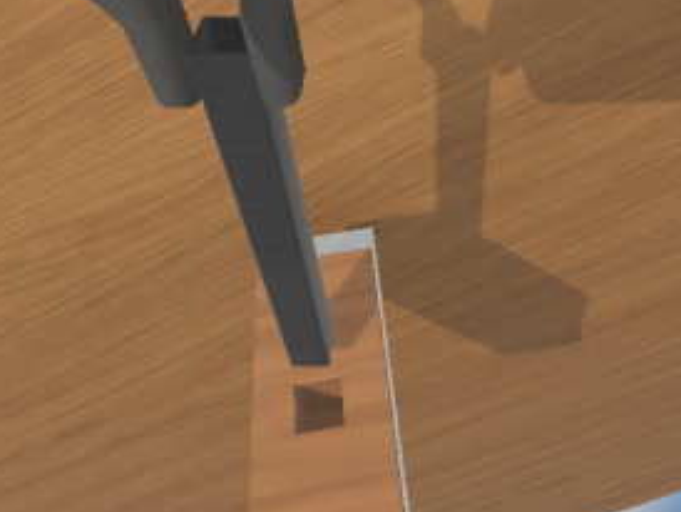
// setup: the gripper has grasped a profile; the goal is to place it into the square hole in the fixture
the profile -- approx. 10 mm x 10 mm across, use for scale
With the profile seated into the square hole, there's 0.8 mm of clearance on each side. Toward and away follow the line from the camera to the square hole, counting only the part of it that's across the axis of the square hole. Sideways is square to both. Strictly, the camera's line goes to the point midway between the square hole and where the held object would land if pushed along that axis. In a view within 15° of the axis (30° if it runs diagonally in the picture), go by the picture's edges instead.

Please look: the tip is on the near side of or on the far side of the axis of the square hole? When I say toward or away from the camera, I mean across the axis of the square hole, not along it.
far side
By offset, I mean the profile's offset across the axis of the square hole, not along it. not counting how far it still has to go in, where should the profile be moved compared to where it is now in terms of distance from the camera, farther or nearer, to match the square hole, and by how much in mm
nearer, 11.3 mm
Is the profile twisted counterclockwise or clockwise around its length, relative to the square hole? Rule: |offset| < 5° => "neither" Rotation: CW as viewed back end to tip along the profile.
clockwise
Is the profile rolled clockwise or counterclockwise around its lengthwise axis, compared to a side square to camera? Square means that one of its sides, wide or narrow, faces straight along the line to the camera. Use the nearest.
clockwise
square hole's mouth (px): (319, 403)
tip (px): (312, 346)
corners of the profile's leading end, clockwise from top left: (296, 328), (333, 328), (329, 366), (290, 366)
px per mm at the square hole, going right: 4.2
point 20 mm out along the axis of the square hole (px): (308, 367)
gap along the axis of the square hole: 6.5 mm
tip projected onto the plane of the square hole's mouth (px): (315, 358)
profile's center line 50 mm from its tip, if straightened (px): (281, 233)
